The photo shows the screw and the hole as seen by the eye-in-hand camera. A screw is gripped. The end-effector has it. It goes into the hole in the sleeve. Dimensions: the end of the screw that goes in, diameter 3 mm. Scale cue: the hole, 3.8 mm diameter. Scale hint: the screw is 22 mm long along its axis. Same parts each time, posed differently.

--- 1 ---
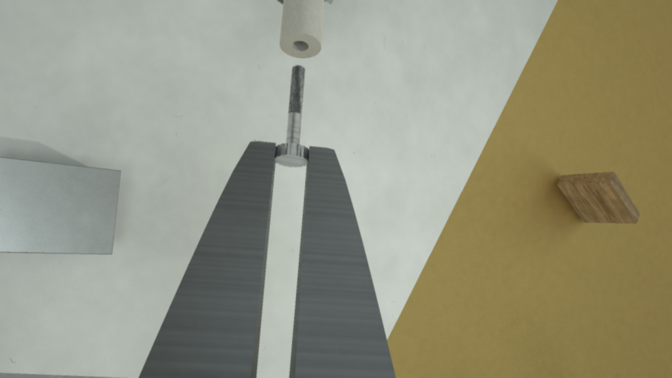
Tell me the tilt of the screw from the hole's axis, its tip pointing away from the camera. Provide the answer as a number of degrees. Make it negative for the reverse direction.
0.0
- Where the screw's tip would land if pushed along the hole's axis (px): x=300, y=46

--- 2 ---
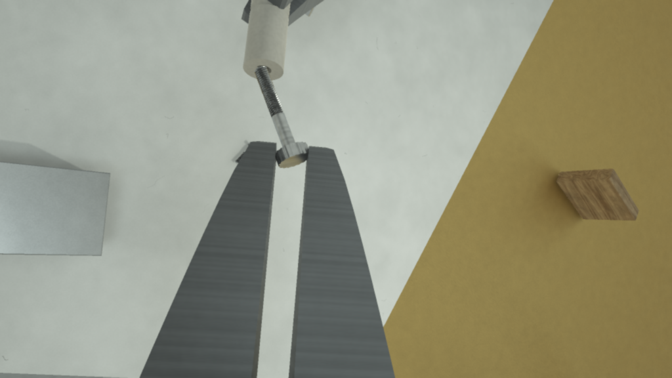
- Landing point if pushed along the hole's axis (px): x=262, y=53

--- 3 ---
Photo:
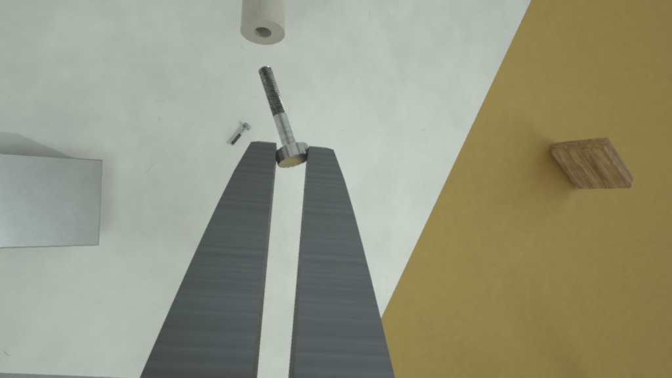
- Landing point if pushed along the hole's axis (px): x=266, y=42

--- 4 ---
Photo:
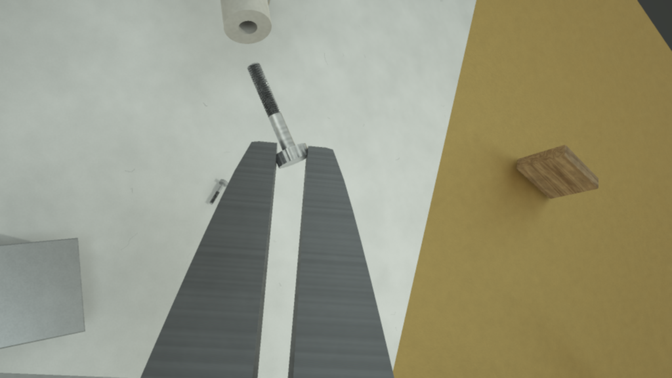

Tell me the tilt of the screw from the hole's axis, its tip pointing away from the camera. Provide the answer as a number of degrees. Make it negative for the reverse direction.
-16.4
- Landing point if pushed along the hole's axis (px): x=251, y=50

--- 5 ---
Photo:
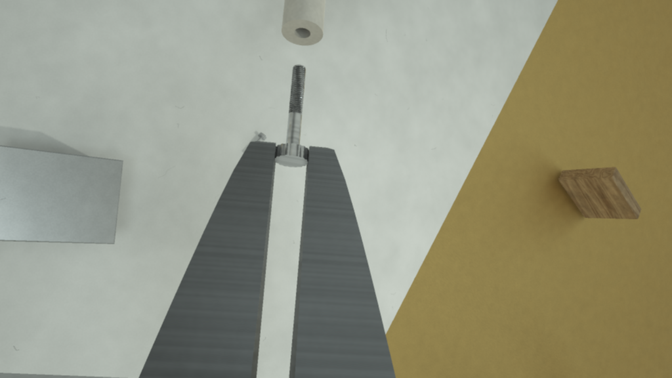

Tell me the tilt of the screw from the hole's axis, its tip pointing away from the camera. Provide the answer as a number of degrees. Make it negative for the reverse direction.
0.0
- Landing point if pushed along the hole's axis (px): x=302, y=33

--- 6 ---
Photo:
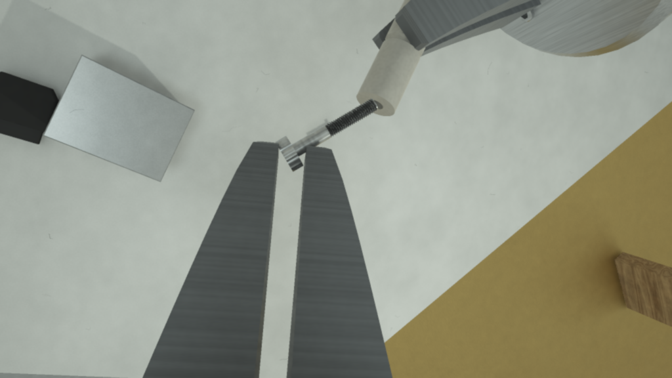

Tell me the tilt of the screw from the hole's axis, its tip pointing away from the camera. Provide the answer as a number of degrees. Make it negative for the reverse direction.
-9.2
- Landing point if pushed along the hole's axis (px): x=380, y=92

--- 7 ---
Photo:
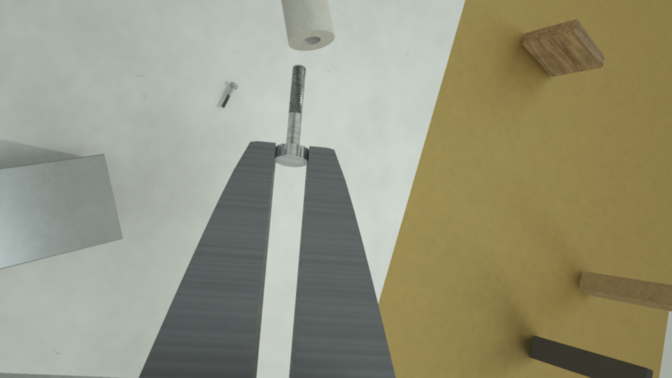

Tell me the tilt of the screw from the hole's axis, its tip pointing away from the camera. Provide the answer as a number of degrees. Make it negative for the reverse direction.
12.4
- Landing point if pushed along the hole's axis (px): x=298, y=60

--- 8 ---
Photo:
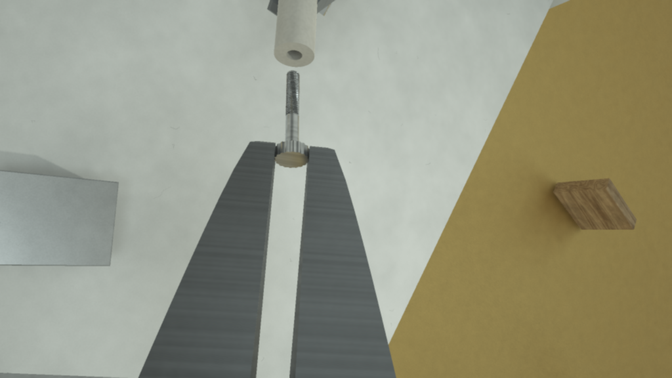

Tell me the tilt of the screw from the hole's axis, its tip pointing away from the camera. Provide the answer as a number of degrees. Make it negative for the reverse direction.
5.8
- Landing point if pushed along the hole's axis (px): x=294, y=52
